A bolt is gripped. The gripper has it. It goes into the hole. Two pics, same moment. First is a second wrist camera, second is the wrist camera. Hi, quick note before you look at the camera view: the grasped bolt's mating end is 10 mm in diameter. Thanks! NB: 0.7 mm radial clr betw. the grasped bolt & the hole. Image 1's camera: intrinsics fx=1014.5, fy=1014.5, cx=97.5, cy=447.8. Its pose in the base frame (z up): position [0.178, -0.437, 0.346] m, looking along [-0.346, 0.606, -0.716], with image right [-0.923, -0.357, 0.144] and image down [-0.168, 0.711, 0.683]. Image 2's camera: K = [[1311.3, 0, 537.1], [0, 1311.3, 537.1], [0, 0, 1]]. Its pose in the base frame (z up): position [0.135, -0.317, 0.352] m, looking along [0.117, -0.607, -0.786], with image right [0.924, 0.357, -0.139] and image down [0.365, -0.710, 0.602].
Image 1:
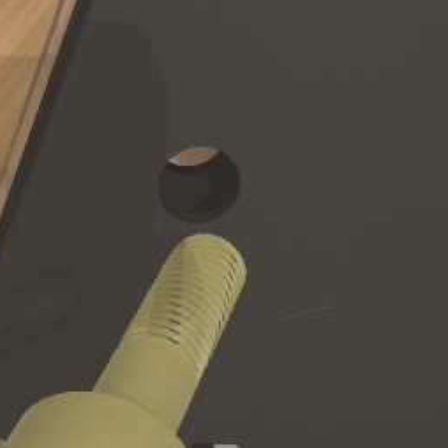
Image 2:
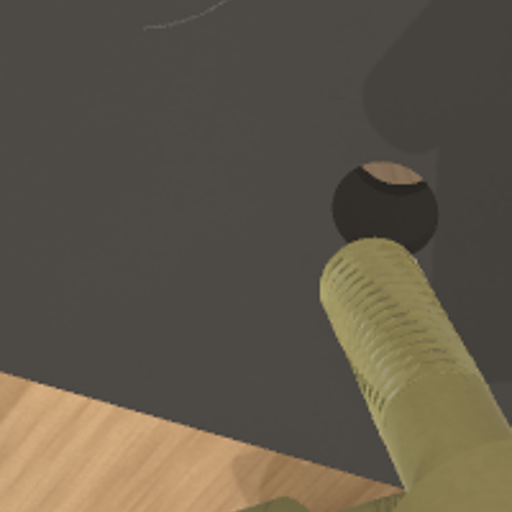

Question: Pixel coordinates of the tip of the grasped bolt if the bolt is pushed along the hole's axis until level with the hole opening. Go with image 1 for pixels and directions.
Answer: (196, 199)

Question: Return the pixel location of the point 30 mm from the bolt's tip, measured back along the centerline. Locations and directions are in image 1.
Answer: (136, 407)

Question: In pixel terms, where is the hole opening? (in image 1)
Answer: (199, 186)

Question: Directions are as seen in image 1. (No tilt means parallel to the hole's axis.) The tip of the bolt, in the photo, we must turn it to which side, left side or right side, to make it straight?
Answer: left

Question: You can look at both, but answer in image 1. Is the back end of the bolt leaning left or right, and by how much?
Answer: Left, 19°

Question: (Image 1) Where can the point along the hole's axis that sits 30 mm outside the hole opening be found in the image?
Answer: (219, 304)

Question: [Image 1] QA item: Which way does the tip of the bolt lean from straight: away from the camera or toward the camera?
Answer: The tip leans 4° away from the camera.

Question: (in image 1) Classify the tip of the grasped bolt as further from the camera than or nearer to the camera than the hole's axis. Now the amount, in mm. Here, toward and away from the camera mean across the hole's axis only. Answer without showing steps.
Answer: Further, 1.9 mm

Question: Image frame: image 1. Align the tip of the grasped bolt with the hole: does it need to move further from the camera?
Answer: No

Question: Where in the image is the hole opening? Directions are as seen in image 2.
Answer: (385, 212)

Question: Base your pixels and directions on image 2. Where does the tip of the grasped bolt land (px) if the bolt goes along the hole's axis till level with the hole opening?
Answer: (385, 195)

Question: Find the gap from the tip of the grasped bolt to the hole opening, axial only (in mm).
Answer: 18.5 mm

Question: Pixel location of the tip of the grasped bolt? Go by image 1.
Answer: (207, 267)

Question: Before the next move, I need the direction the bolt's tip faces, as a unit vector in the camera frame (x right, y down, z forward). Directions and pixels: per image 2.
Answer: [-0.33, -0.61, 0.72]

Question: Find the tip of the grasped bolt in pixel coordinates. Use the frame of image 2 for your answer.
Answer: (369, 282)
